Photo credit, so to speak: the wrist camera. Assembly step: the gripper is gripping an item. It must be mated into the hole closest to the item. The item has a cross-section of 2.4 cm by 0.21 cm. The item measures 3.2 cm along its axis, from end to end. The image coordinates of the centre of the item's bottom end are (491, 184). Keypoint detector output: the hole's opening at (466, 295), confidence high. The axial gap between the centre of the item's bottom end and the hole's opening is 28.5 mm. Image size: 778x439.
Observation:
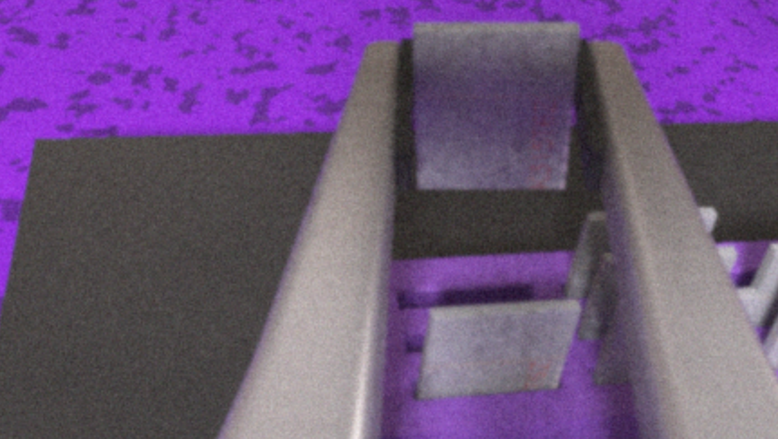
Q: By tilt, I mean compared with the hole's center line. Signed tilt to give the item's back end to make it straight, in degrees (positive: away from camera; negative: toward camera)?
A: +2°
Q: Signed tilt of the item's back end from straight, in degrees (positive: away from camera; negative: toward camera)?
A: -2°
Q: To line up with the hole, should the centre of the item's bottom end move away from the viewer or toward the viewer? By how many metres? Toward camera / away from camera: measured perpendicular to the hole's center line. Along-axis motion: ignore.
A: away, 0.0006 m
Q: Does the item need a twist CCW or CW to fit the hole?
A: It needs an 11° twist CCW.
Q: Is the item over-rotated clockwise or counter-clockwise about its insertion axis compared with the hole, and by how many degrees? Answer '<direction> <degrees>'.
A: clockwise 11
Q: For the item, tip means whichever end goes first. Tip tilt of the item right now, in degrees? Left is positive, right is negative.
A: -7°
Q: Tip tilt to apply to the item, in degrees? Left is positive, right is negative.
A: +7°
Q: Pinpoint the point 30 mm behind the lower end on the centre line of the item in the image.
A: (495, 37)
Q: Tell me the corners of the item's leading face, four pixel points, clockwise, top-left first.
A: (418, 180), (563, 180), (564, 189), (417, 189)
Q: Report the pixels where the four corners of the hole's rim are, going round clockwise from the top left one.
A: (396, 291), (531, 283), (536, 299), (398, 307)
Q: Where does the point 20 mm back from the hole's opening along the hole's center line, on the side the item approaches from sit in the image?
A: (482, 218)
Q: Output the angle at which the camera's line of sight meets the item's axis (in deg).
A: 45 degrees
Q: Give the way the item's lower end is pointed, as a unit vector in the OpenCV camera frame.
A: [0.00, 0.78, 0.63]
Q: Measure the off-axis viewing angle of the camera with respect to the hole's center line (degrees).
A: 41 degrees
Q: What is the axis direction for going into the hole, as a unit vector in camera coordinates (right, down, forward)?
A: [-0.13, 0.78, 0.61]
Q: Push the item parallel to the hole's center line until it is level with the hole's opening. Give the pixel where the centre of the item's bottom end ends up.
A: (467, 297)
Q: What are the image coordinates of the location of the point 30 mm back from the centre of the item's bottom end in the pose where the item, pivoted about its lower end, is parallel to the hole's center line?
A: (522, 36)
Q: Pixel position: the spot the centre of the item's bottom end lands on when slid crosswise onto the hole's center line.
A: (490, 182)
